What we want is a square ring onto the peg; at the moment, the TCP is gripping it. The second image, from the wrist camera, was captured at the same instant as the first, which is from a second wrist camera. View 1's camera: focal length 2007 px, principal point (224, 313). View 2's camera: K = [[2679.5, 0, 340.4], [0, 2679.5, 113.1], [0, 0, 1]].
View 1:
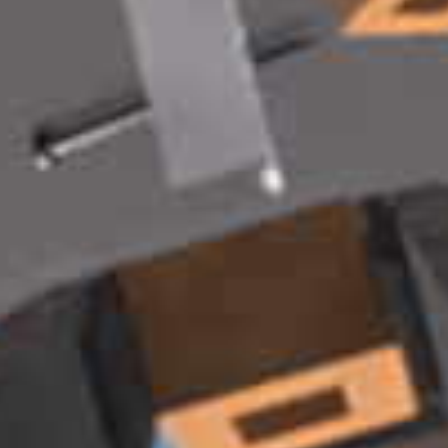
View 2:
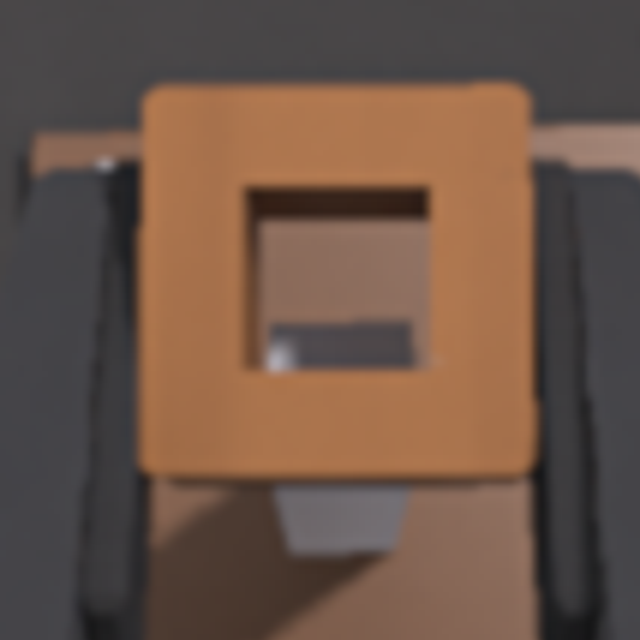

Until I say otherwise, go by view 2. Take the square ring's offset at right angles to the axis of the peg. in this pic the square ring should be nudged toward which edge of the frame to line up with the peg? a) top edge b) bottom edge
b
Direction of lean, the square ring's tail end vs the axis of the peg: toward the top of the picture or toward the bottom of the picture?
down
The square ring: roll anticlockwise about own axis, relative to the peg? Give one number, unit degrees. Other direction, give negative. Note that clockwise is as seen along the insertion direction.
-1
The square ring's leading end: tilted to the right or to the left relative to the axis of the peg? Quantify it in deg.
2° right
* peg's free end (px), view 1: (228, 190)
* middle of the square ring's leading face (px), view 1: (249, 270)
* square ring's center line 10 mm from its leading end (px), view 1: (285, 395)
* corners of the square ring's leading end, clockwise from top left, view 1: (112, 265), (351, 191), (373, 275), (159, 340)
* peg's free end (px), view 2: (341, 394)
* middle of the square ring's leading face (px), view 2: (344, 306)
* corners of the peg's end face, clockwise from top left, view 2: (268, 322), (413, 320), (416, 466), (269, 468)
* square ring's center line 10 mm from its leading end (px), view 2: (337, 282)
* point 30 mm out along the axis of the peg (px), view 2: (342, 294)
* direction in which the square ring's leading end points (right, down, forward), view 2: [0.03, 0.18, 0.98]
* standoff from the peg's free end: 5.2 mm
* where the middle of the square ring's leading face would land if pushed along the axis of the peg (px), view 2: (344, 323)
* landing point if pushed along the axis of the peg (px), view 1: (233, 206)
